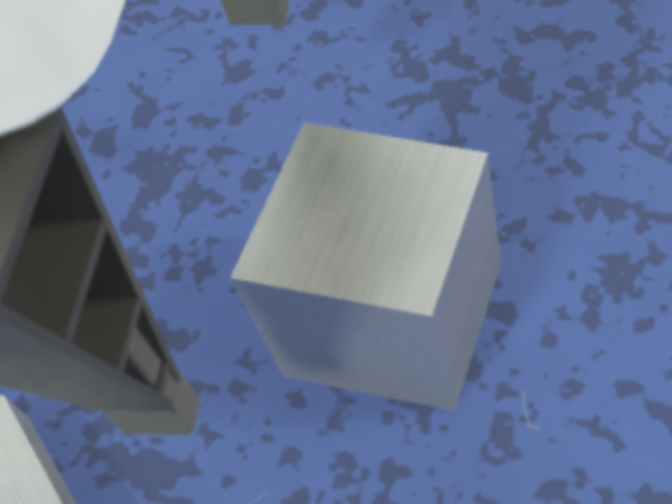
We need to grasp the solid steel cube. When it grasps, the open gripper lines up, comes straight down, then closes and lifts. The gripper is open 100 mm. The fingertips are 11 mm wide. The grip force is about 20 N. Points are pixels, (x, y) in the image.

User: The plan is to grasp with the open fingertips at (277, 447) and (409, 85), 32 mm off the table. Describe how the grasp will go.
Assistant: It's held firmly, and lifts cleanly.
